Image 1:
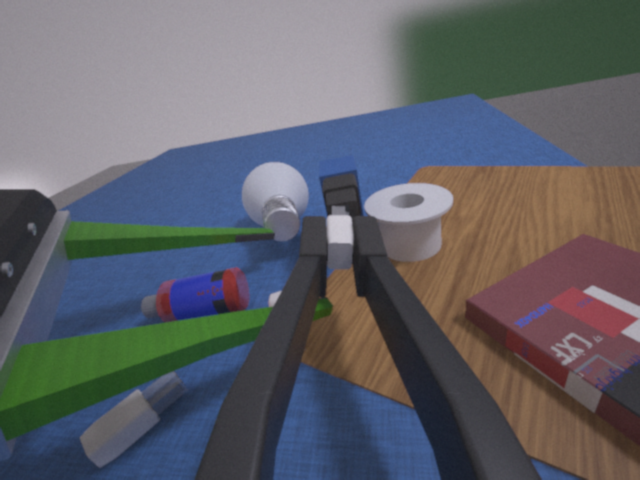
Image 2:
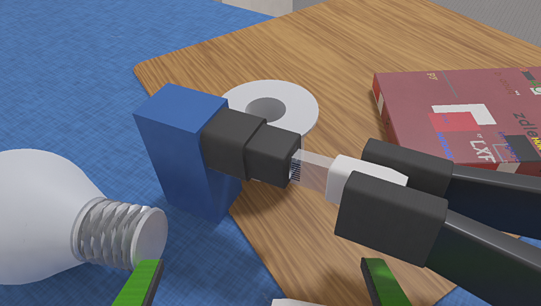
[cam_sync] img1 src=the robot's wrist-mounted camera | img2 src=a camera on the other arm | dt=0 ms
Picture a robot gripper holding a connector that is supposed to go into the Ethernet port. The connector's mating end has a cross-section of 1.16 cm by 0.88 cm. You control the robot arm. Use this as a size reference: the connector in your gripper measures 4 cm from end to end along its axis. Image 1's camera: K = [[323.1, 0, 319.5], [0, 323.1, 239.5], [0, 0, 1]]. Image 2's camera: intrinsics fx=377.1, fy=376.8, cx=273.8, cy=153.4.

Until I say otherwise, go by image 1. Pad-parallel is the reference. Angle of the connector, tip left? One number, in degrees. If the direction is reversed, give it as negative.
-2
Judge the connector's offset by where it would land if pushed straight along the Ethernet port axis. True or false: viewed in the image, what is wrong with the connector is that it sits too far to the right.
False
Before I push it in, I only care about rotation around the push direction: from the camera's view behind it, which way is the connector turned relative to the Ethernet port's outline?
Clockwise
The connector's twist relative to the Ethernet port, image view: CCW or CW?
CW
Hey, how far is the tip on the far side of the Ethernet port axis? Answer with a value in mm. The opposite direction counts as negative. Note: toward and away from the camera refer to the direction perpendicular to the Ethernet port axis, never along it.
-1
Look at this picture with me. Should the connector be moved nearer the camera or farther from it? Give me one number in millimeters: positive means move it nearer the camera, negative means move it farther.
-1 mm
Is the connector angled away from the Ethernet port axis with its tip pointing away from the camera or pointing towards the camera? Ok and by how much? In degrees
away, 2°
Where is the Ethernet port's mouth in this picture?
(343, 216)
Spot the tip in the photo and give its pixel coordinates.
(338, 216)
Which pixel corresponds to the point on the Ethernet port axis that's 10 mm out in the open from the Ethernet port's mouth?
(344, 225)
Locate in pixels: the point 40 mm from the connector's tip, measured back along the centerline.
(339, 256)
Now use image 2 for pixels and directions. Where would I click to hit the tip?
(294, 165)
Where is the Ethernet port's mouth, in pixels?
(293, 161)
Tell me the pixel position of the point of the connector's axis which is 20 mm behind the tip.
(344, 181)
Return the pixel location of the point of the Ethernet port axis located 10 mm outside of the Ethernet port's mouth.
(317, 169)
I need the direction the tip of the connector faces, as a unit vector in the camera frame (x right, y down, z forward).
[-0.89, -0.27, 0.37]
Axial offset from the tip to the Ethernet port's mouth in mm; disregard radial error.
2 mm
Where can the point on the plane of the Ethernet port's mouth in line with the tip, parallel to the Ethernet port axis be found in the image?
(289, 164)
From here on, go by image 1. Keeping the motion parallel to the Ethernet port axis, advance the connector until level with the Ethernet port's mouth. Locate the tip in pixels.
(338, 214)
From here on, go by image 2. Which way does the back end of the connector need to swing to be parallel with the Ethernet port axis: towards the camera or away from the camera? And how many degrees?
away, 2°
